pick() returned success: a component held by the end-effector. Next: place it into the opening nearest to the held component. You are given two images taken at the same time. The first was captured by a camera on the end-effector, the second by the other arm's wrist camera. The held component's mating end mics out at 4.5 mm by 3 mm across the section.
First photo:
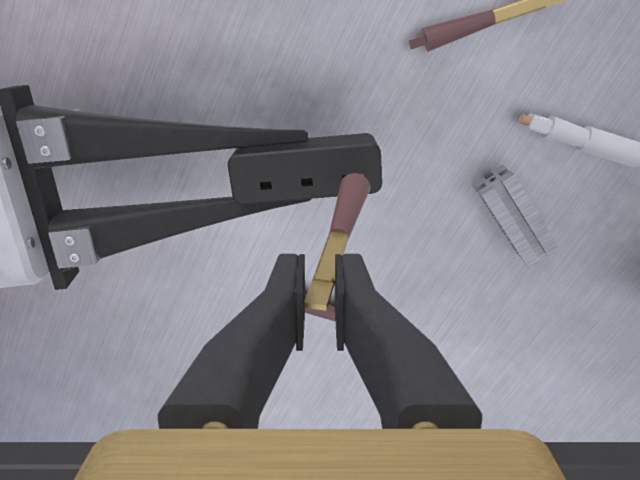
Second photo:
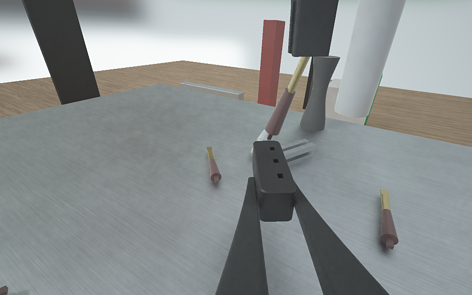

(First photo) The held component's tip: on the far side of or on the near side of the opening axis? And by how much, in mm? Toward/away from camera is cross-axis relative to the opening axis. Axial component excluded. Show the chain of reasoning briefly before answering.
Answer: The first photo: tip at (358, 176), opening at (348, 178)
The second photo: tip at (268, 137), opening at (272, 148)
Let g be the gap along the axis, d the offset away from the first photo's camera, and s the offset to the right in the first photo
s ≈ 4.6 mm
In the first photo it looks -0.1 mm out along the axis: 0.27 g + 0.96 d - 0.04 s = -0.1
In the second photo it looks 8.3 mm out along the axis: 0.88 g + 0.16 d + 0.45 s = 8.3
Solving: g = 7.4 mm, d = -2.0 mm
Answer: Near side, 2.0 mm
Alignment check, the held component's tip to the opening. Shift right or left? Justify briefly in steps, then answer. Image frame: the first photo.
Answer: Tip at (358, 176), opening at (348, 178)
Gap along the axis ≈ 7.4 mm
Pushed straight in, it lands at (357, 171)
Its miss has a component of 10.7 px right
Scale that way ≈ 2.32 px/mm
Offset = 10.7 / 2.32 = 4.6 mm
Answer: Left
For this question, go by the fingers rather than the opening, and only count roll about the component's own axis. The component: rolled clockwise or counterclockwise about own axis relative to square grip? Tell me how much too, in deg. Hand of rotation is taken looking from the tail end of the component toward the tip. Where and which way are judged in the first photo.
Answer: Counterclockwise, 2°
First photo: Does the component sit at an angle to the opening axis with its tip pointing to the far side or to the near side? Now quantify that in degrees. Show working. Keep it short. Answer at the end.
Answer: Tip at (358, 176)
50 mm back along its center line: (334, 249)
If it were straight, that would be at (370, 216)
The difference has a component of 27.5 px to the far side
At about 2.78 px/mm, that's 27.5 / 2.78 = 9.9 mm
Its tail end leans asin(9.9 / 50) = 11° that way, so its tip points to the near side
Answer: Near side, 11°
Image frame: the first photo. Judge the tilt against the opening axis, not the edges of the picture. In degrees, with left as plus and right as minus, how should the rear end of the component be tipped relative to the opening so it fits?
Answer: -17°
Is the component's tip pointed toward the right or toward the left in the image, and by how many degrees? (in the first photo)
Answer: Toward the right, 17°
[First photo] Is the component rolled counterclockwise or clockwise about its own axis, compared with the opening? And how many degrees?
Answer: Clockwise, 5°
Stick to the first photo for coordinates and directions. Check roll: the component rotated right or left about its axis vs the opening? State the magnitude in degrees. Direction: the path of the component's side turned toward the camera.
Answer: Right, 5°
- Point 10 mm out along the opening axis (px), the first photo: (349, 185)
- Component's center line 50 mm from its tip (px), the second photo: (295, 79)
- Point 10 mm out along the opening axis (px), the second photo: (273, 137)
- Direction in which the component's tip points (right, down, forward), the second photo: [-0.25, 0.70, 0.67]
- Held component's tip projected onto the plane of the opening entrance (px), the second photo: (268, 146)
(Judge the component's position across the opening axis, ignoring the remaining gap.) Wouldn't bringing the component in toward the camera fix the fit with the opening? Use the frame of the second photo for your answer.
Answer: Yes
